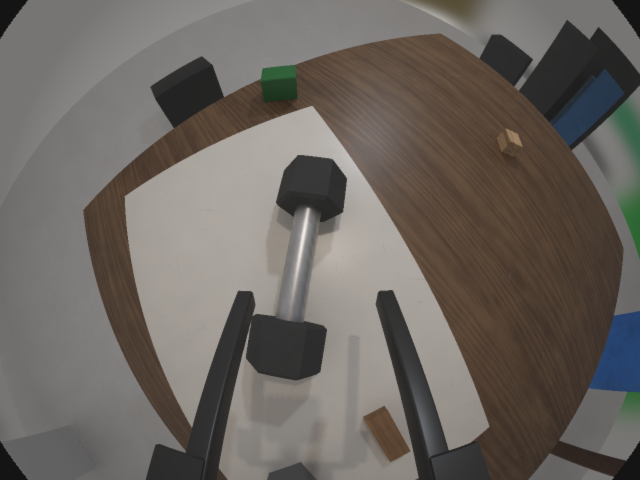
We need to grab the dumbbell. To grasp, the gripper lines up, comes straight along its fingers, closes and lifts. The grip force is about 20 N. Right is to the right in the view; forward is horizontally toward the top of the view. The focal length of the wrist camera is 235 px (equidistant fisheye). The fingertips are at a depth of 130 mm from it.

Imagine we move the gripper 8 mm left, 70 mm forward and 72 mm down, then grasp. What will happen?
It swings in the fingers, since they grip too far from its center of mass.

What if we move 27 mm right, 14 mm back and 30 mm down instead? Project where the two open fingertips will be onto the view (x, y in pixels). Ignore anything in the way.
(303, 321) and (402, 317)

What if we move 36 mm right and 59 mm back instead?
(317, 398) and (432, 385)

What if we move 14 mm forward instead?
(255, 273) and (375, 272)

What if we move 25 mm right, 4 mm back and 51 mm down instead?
(302, 307) and (390, 304)

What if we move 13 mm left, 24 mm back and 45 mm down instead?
(252, 330) and (345, 332)

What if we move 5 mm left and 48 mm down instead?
(264, 301) and (354, 301)

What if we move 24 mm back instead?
(253, 338) and (377, 337)

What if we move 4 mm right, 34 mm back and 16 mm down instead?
(266, 351) and (376, 350)
